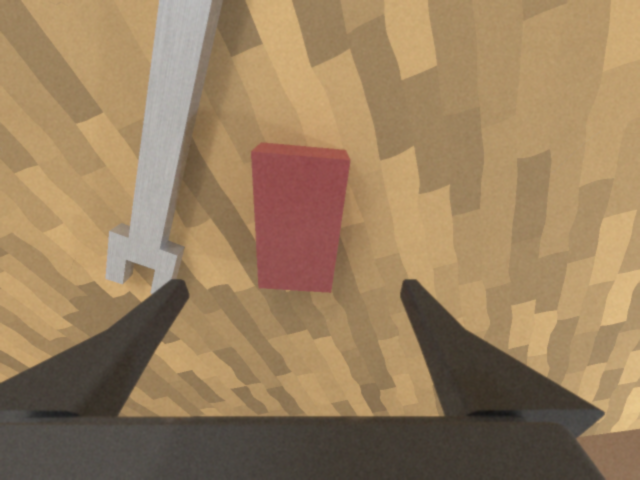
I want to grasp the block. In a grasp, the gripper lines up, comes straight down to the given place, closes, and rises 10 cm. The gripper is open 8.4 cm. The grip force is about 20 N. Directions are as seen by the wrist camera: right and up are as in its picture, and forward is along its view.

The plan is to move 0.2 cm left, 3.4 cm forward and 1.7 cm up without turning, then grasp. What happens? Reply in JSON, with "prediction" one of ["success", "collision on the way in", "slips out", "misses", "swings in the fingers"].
{"prediction": "misses"}
